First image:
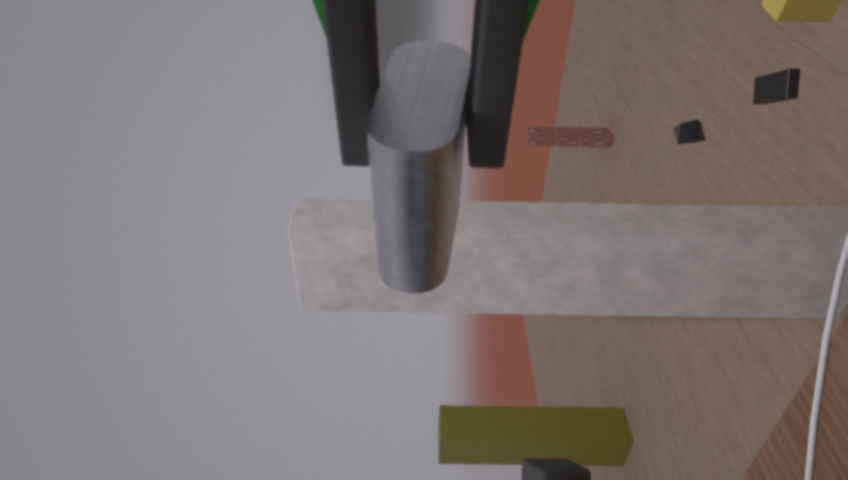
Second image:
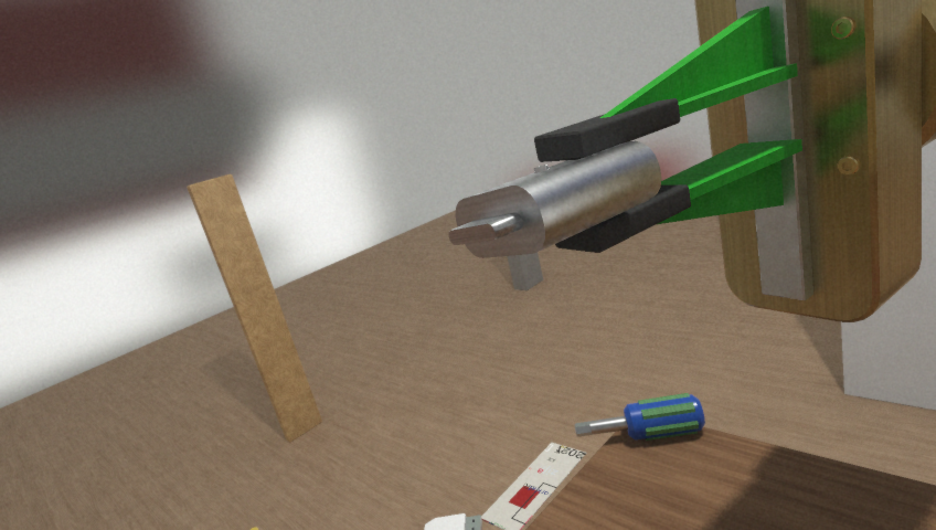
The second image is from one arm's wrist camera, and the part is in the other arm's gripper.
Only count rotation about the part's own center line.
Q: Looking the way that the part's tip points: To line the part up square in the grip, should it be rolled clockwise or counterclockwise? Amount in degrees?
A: Counterclockwise, 8.8°
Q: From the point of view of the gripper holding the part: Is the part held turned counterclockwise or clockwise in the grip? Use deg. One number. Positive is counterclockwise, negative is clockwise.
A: -8.8
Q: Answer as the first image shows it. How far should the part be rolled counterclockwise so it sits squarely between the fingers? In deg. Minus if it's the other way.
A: 8.8
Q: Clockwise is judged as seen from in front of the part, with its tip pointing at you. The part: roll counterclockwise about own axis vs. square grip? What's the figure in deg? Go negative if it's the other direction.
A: 8.8
